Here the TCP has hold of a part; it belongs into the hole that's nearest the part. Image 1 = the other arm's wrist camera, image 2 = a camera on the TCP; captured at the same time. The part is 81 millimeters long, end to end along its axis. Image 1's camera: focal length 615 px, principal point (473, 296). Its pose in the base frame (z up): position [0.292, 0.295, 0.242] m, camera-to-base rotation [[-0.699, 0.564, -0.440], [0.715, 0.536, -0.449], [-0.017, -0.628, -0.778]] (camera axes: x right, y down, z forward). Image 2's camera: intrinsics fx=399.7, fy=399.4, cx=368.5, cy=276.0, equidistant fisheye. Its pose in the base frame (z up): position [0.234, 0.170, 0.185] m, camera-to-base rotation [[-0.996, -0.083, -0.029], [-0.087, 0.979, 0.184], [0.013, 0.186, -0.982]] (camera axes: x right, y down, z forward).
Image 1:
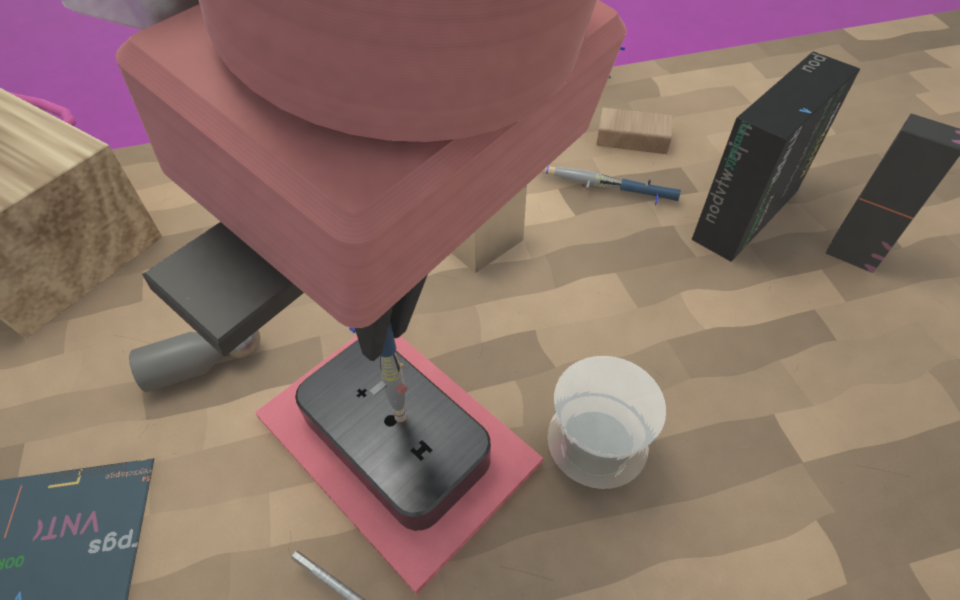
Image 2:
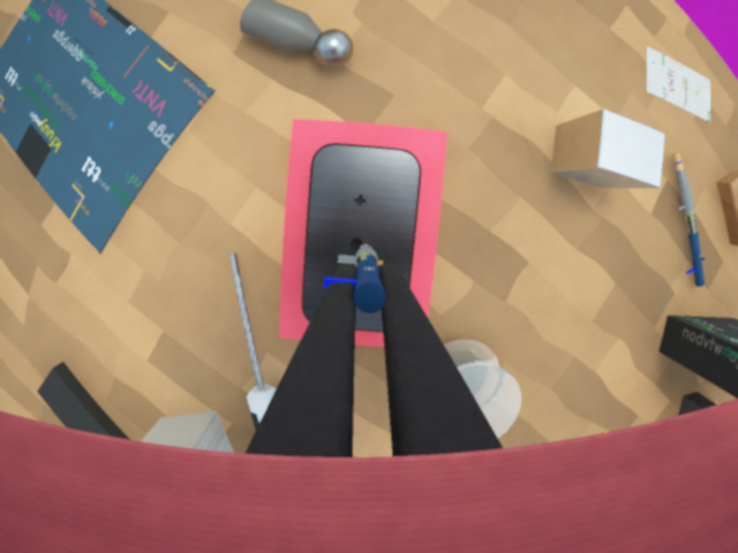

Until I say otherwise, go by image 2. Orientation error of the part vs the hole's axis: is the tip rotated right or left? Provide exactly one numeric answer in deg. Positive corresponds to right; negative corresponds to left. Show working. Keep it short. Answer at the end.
Tip at (365, 249)
50 mm back along its center line: (367, 271)
If it were straight, that would be at (366, 270)
The difference has a component of 1.3 px right
At about 3.46 px/mm, that's 1.3 / 3.46 = 0.4 mm
Its tail end leans asin(0.4 / 50) = 0° that way
So: 0
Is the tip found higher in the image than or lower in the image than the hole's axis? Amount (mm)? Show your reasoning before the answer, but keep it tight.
Tip at (365, 249), hole at (356, 244)
Gap along the axis ≈ 0.2 mm
Pushed straight in, it lands at (365, 249)
Its miss has a component of 5.2 px toward the bottom of the picture
Scale that way ≈ 2.4 px/mm
Offset = 5.2 / 2.4 = 2.2 mm
So: 2.2 mm lower
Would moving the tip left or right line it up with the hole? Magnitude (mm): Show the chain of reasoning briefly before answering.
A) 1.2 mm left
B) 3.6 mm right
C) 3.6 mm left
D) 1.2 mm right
Tip at (365, 249), hole at (356, 244)
Gap along the axis ≈ 0.2 mm
Pushed straight in, it lands at (365, 249)
Its miss has a component of 8.7 px right
Scale that way ≈ 2.42 px/mm
Offset = 8.7 / 2.42 = 3.6 mm
So: C
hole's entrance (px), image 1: (390, 420)
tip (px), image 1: (400, 417)
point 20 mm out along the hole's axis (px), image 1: (384, 395)
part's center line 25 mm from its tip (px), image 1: (393, 384)
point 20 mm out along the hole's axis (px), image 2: (355, 250)
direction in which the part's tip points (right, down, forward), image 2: [-0.02, -0.19, 0.98]
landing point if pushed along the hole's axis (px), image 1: (400, 417)
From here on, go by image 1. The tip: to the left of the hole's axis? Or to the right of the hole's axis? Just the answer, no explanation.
right
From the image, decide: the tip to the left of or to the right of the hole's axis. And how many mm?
4.2 mm right
